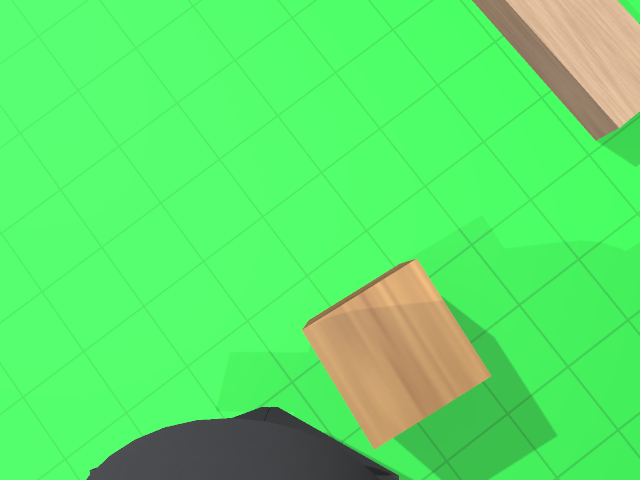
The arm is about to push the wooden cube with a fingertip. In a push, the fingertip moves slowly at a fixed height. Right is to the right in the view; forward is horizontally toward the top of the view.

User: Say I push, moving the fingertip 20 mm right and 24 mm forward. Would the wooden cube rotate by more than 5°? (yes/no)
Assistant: yes

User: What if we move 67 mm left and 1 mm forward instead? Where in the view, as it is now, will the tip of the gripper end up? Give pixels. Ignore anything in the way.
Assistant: [45, 413]

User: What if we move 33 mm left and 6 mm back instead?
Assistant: [156, 441]
